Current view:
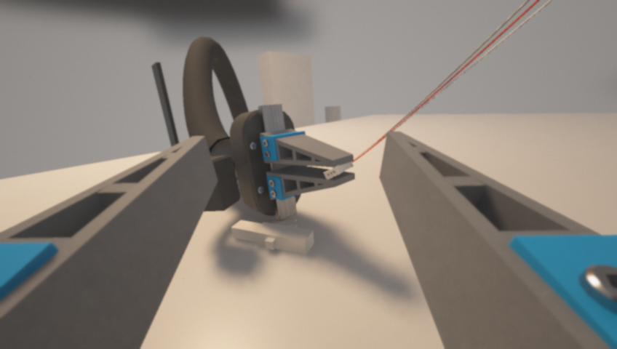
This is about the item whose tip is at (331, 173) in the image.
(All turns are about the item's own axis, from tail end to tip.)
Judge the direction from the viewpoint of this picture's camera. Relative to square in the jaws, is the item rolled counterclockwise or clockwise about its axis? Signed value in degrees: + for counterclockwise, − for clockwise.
25
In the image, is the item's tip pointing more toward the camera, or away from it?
toward
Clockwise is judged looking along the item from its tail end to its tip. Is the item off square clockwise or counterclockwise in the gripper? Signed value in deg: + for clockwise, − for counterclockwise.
25
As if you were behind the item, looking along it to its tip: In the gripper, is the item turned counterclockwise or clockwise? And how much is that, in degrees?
25° clockwise
